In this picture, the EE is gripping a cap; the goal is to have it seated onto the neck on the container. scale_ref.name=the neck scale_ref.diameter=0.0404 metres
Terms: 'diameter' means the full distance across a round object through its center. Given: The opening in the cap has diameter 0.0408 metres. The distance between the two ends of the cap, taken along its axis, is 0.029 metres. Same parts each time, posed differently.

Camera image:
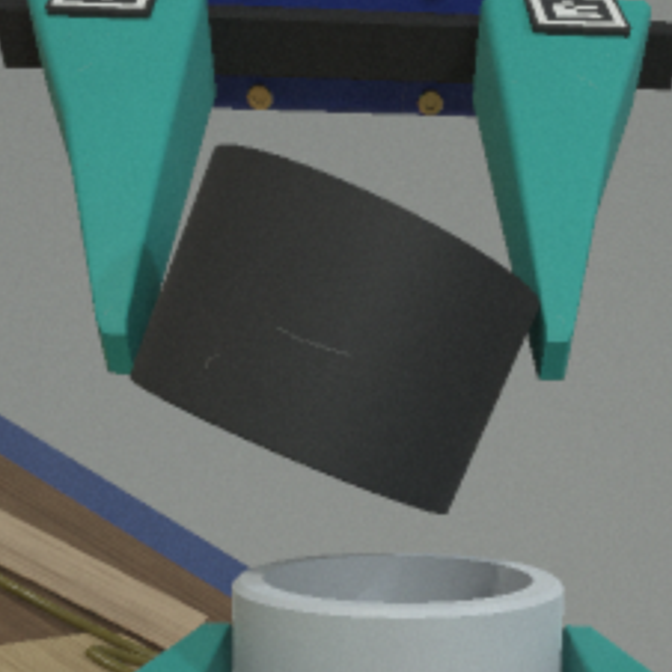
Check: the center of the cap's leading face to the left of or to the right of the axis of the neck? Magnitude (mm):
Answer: 13.2 mm left
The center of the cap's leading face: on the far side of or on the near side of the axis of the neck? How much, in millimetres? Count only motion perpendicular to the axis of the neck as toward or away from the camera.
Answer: 12.7 mm to the far side
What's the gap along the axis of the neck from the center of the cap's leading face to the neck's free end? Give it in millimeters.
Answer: 15.0 mm

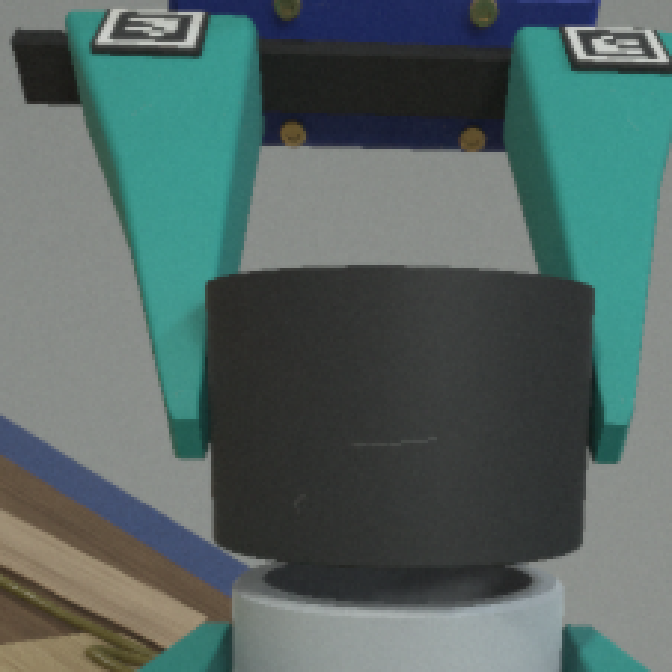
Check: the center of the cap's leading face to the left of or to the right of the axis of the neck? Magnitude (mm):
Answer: 0.0 mm
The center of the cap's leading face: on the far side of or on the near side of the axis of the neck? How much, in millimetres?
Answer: 0.0 mm
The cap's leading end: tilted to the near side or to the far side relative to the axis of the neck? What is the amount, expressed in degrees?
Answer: 0 degrees
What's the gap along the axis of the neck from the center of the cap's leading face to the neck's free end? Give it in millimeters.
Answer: 4.6 mm

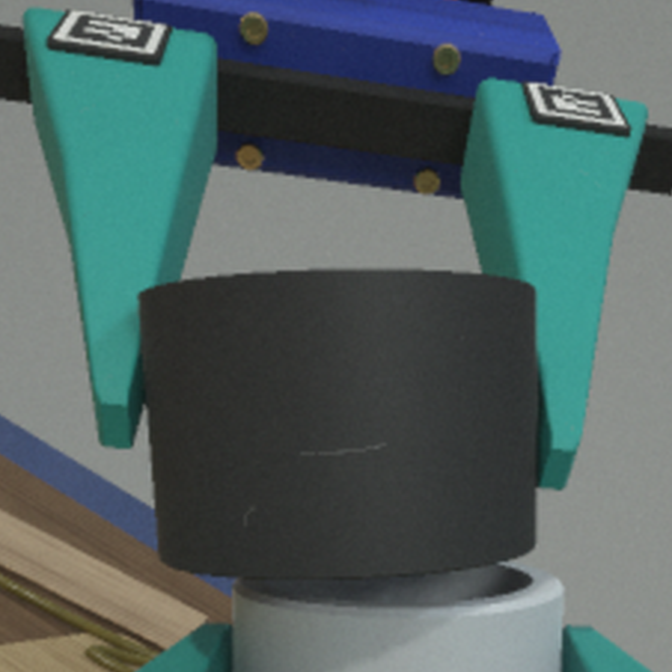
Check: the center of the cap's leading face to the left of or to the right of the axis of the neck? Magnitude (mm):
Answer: 5.9 mm left
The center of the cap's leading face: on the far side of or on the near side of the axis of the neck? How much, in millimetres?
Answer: 2.2 mm to the near side
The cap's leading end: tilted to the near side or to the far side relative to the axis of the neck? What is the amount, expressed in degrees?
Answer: 0 degrees
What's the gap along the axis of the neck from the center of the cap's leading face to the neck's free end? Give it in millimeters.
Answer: 3.7 mm
